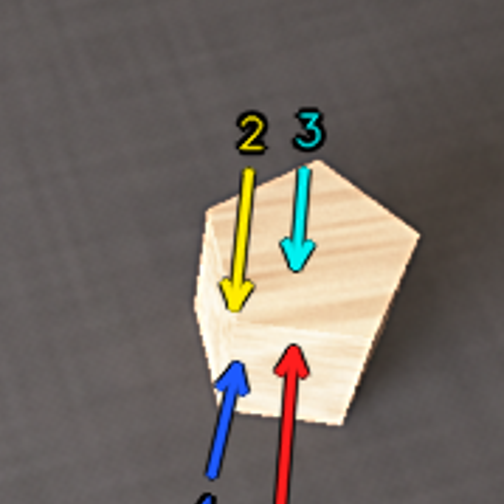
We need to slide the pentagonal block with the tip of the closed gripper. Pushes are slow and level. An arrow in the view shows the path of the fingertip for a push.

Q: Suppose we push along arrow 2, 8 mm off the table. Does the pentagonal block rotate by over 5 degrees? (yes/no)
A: yes
